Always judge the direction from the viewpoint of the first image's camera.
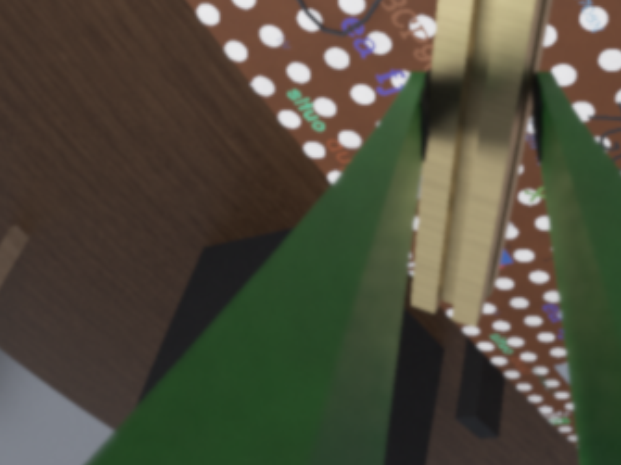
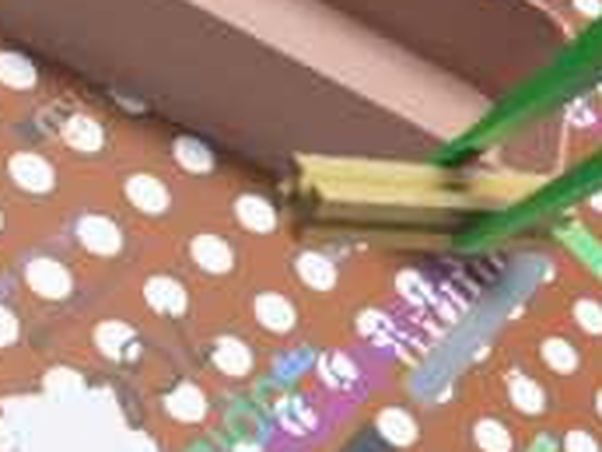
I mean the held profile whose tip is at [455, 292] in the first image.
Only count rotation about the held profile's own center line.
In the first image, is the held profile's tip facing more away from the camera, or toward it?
Away
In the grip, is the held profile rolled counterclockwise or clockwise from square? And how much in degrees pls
Clockwise, 19°
